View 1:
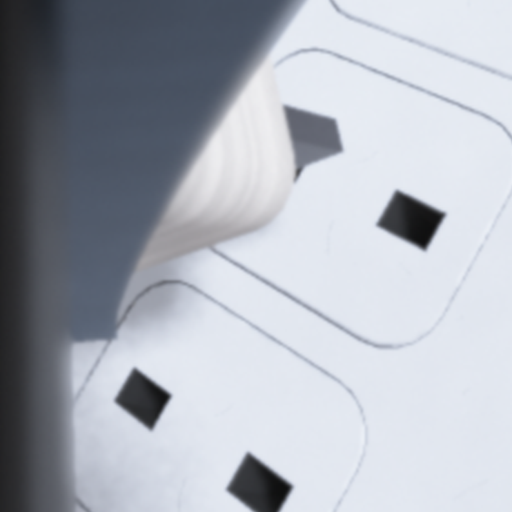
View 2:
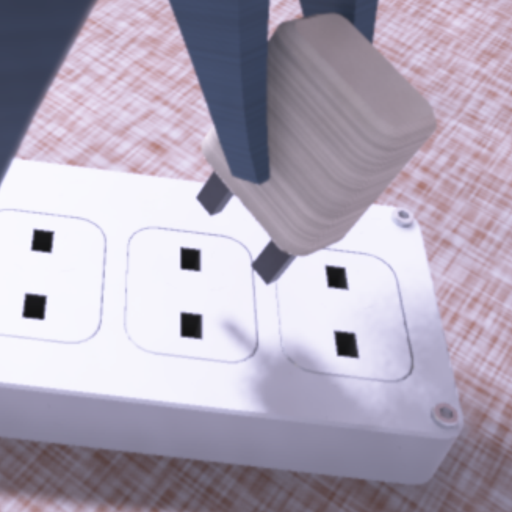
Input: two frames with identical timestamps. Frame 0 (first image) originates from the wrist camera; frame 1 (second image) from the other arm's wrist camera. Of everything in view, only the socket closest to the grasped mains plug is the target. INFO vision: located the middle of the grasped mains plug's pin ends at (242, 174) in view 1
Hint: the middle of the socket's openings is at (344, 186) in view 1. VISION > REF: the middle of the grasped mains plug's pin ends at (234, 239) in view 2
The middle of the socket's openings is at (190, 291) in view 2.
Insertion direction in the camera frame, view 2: [-0.12, 0.73, 0.67]
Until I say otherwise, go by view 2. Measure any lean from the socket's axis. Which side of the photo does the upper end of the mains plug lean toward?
The right.
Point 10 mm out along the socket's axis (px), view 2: (198, 266)
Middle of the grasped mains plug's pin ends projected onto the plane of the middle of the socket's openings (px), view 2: (216, 297)
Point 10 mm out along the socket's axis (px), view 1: (315, 162)
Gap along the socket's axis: 22 mm
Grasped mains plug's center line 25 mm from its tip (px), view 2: (284, 173)
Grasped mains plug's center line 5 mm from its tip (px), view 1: (217, 170)
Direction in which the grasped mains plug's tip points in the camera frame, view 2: [-0.37, 0.67, 0.64]
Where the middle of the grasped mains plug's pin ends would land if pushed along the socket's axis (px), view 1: (314, 226)
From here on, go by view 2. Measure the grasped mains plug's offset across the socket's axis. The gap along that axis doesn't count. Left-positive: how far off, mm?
-7 mm
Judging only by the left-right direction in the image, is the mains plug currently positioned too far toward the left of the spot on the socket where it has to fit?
No
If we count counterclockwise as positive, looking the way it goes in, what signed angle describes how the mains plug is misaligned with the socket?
40.9°
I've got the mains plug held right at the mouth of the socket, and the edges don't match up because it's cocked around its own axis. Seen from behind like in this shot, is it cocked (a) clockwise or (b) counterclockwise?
b
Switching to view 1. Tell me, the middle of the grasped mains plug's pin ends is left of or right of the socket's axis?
Left
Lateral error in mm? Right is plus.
-5 mm
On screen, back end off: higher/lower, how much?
Lower, 12.2°
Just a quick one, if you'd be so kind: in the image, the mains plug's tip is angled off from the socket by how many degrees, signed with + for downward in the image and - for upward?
-12.2°
